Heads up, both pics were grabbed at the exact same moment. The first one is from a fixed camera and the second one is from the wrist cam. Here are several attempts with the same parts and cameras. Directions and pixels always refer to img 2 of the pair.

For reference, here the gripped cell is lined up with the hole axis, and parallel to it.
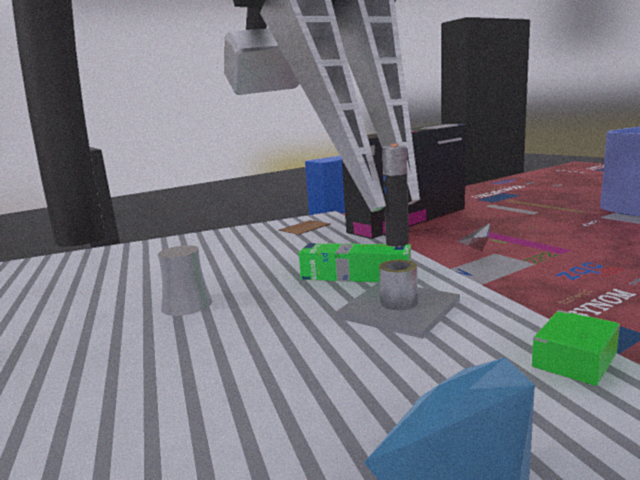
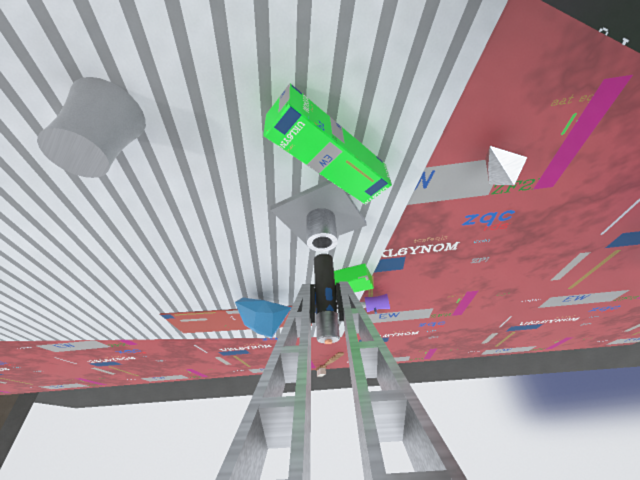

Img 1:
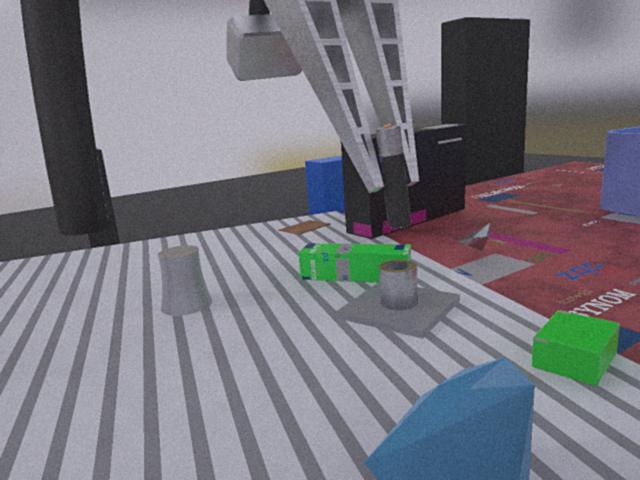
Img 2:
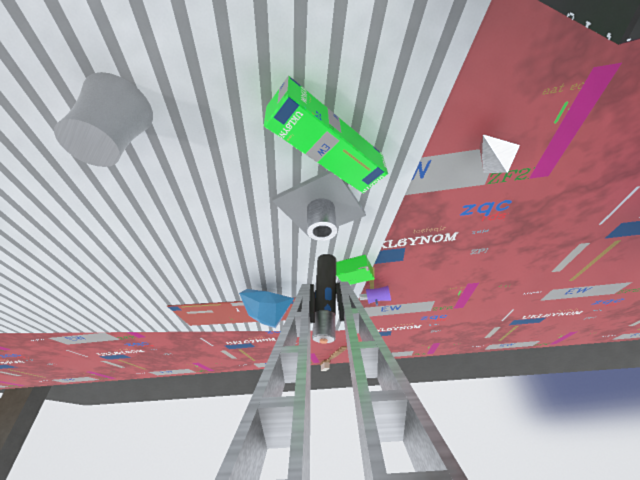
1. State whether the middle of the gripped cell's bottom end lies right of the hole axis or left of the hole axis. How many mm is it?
Right, 1.7 mm
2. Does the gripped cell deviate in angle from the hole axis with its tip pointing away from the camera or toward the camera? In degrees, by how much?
Away, 2°
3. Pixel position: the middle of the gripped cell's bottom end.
(326, 258)
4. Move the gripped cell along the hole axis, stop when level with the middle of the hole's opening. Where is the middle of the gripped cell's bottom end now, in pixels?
(325, 231)
